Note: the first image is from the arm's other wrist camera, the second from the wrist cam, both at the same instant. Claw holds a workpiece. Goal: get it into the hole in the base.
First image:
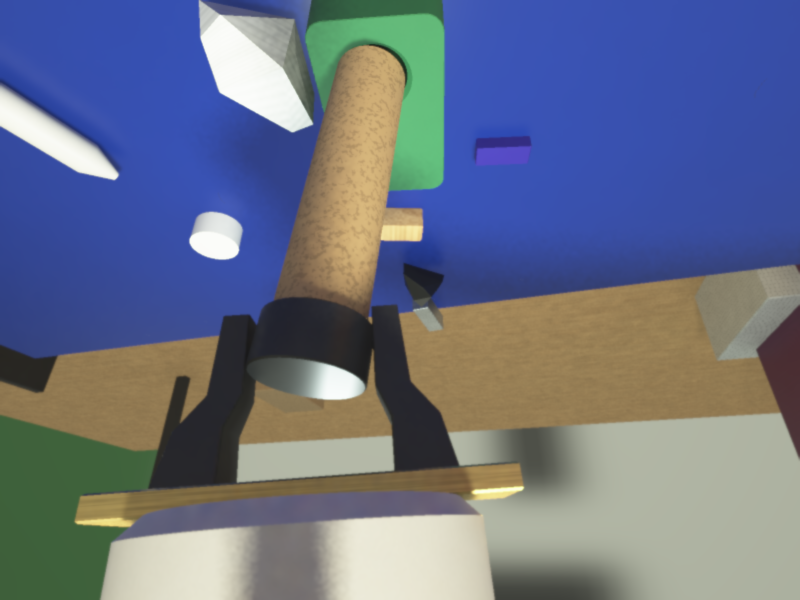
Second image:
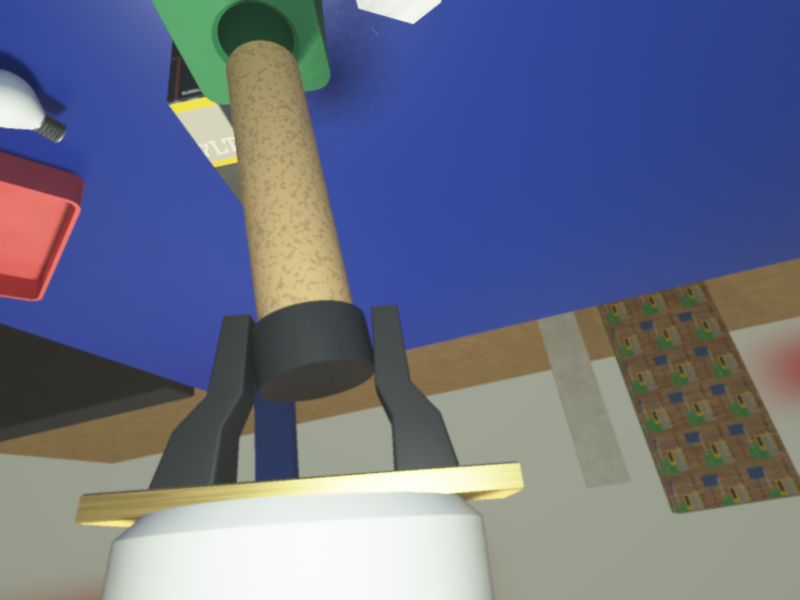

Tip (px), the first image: [370, 78]
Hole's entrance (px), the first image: [374, 79]
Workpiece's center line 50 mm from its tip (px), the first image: [350, 172]
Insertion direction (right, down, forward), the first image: [0.01, -0.87, 0.49]
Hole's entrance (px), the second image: [256, 42]
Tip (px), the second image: [263, 74]
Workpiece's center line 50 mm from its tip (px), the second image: [281, 172]
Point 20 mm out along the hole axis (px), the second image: [257, 78]
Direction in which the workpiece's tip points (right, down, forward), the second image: [-0.24, -0.87, 0.43]
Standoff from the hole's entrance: 9 mm
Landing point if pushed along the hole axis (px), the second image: [263, 58]
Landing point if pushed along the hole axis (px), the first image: [371, 64]
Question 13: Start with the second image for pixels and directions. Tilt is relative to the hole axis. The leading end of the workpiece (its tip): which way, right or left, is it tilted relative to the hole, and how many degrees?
Left, 5°
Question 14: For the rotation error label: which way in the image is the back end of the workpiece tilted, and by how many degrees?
Right, 5°
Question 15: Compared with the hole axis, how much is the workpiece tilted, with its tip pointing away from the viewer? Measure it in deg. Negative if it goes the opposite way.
2
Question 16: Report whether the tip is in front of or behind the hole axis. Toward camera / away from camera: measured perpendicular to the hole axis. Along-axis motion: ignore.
Behind
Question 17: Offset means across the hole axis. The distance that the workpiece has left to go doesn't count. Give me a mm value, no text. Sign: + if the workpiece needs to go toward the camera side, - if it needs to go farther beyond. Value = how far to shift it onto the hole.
6
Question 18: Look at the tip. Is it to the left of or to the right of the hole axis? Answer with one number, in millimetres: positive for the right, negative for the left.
2
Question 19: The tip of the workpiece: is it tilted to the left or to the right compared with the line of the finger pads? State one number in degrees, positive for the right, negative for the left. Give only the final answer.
-10
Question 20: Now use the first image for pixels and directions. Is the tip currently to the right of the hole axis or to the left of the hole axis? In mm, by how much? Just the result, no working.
Left, 1 mm
